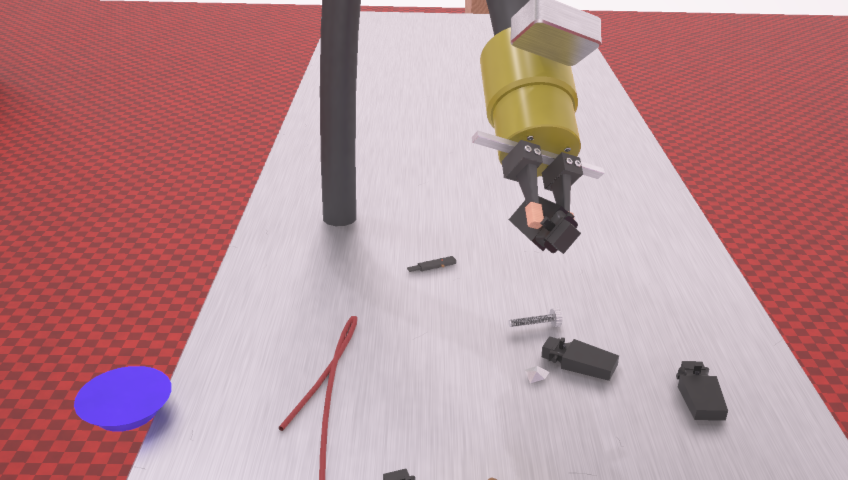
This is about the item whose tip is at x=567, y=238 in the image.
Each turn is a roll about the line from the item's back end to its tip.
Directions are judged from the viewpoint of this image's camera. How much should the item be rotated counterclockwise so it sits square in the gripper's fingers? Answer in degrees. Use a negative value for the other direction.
24

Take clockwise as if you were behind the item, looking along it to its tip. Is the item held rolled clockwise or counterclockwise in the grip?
counterclockwise

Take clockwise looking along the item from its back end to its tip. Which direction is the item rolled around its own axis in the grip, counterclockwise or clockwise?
counterclockwise

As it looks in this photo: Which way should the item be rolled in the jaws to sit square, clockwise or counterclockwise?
counterclockwise
